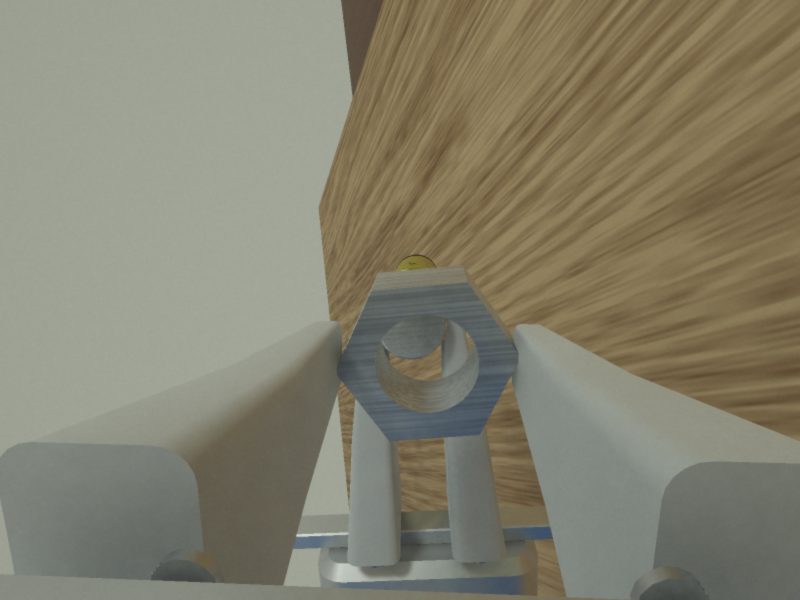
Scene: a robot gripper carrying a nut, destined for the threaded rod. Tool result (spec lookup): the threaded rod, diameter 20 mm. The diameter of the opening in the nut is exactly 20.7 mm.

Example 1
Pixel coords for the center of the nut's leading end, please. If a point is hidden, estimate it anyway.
(427, 337)

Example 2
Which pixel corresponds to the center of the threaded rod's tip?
(411, 326)

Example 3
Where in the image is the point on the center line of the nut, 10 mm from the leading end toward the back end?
(427, 352)

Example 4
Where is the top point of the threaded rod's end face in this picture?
(411, 293)

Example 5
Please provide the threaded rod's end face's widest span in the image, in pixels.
65

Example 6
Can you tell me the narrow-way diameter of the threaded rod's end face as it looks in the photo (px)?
64

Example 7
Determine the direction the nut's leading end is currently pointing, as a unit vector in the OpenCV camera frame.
[0.06, -0.25, 0.97]

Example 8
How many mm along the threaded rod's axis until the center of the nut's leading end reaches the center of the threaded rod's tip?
Unclear from nearly end-on: roughly 17 to 34 mm. A look from the side would help.

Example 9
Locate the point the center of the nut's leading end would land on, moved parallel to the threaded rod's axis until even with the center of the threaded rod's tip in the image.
(426, 317)

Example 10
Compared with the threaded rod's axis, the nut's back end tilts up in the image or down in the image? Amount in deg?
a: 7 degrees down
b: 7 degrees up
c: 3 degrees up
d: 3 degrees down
a

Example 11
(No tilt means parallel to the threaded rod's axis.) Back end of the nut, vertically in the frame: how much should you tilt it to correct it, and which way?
7°, up

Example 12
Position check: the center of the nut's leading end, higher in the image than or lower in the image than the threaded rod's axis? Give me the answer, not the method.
higher
